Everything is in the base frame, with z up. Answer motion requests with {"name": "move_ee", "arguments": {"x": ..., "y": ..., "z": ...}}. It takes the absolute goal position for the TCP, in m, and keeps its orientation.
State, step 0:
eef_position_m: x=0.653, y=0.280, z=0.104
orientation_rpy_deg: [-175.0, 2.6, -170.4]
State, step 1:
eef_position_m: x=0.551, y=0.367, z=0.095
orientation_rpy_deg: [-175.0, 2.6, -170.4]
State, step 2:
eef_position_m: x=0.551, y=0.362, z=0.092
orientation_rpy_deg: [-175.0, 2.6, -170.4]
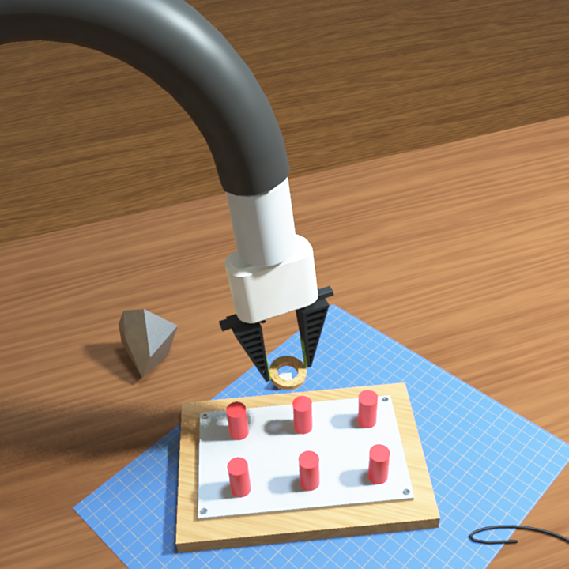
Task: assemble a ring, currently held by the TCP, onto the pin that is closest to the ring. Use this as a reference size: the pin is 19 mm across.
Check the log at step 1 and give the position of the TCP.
x=0.551, y=0.367, z=0.095
